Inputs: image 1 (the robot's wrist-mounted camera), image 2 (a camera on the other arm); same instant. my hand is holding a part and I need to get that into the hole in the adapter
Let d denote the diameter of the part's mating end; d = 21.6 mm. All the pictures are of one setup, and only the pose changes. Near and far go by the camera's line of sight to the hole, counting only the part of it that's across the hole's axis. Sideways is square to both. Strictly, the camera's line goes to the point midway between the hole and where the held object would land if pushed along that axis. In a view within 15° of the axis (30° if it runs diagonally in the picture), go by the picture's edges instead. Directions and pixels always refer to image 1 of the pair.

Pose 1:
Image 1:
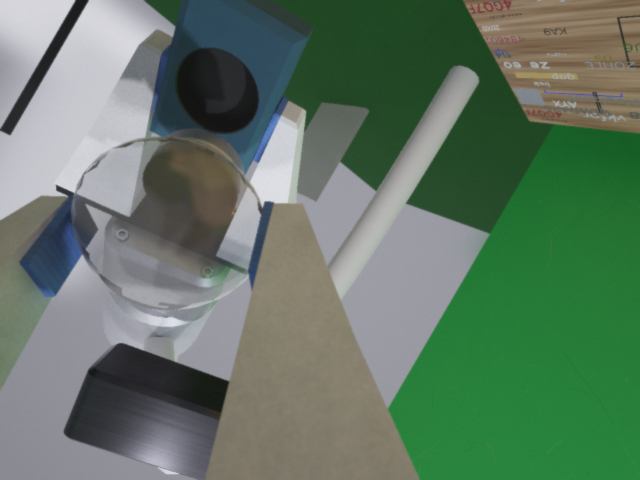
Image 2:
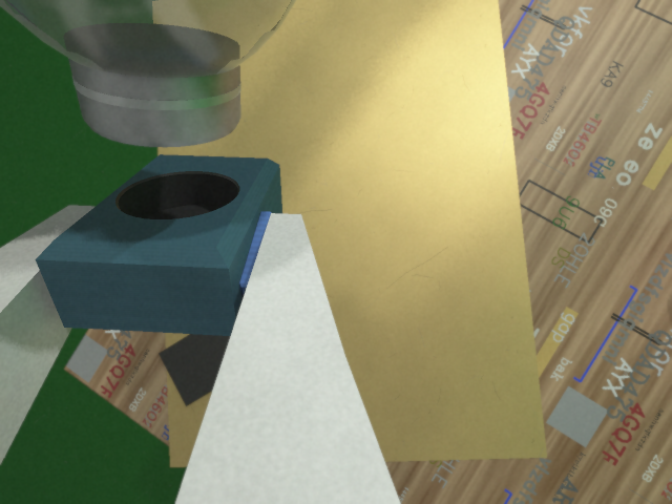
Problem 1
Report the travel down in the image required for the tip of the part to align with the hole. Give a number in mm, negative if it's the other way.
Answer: -12.4

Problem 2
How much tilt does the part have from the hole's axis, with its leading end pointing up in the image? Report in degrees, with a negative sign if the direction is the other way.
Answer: +6.4

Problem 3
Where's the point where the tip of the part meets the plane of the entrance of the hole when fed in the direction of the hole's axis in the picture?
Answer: (222, 137)

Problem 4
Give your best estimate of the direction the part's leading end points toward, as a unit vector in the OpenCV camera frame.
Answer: [0.05, -0.70, 0.71]

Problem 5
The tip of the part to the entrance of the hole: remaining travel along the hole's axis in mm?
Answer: 16.9 mm

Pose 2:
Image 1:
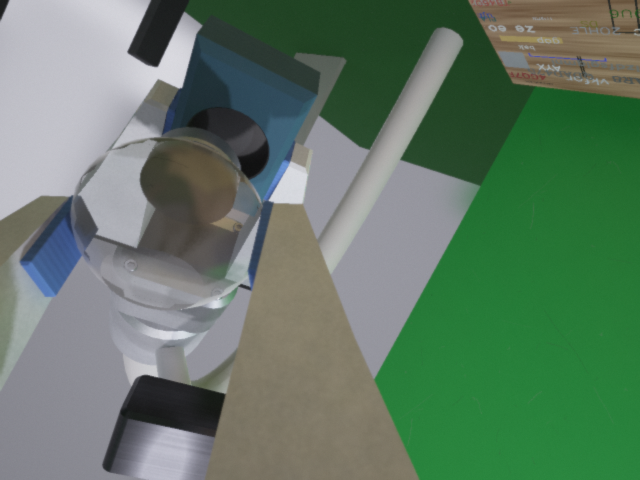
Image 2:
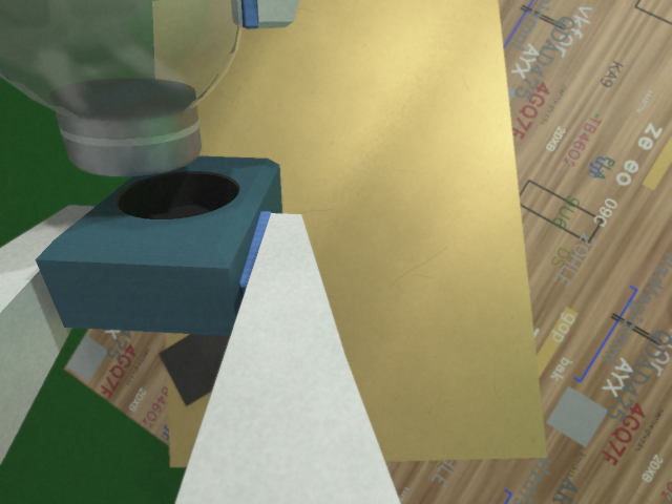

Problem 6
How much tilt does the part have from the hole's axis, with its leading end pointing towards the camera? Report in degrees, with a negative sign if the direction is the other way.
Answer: +0.1

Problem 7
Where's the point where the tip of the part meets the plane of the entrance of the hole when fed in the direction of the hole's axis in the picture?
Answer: (206, 146)

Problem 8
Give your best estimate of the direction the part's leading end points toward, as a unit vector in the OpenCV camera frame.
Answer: [0.01, -0.72, 0.70]

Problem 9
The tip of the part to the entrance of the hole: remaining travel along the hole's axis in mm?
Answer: 8.1 mm

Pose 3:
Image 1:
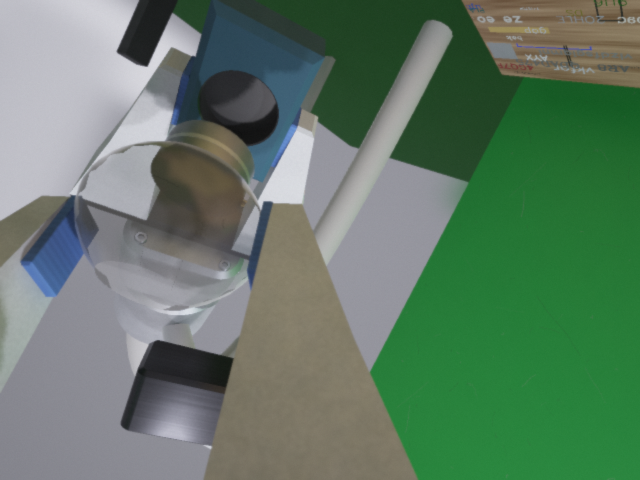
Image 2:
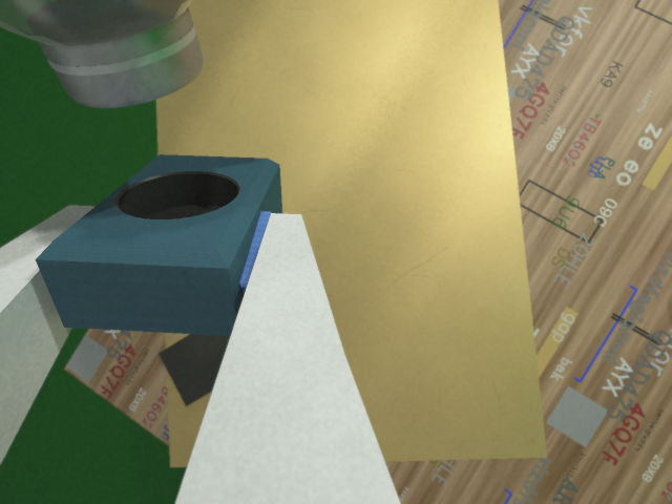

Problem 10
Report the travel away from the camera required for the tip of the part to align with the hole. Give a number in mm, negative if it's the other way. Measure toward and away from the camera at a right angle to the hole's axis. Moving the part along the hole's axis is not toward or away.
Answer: -2.0

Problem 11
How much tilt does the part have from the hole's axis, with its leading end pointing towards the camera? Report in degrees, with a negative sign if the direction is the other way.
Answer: +14.2

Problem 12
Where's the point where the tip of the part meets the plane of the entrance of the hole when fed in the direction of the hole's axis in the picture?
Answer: (229, 113)

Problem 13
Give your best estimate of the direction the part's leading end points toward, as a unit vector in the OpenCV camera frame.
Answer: [0.21, -0.80, 0.56]

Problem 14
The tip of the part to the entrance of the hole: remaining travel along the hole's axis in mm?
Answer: 21.0 mm
